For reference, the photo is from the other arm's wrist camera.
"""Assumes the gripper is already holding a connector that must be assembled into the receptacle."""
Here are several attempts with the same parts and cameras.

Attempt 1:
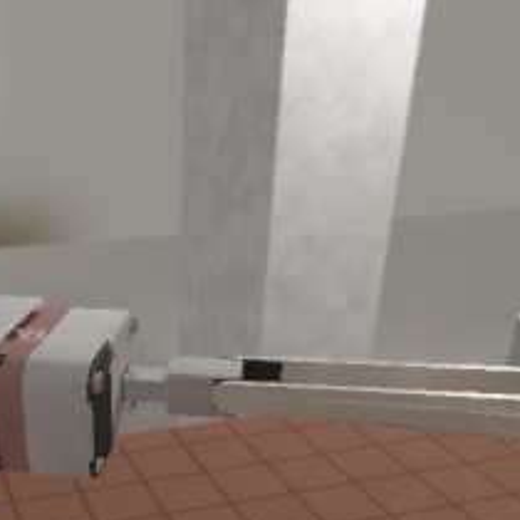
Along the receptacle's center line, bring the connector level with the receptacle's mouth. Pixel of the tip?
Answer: (125, 381)

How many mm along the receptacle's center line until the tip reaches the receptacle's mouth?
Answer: 0.1 mm

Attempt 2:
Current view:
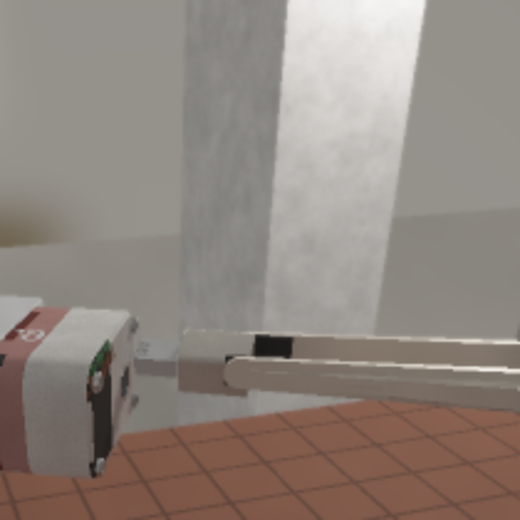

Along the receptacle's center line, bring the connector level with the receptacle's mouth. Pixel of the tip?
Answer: (129, 355)

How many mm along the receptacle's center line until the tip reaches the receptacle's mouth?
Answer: 2.9 mm
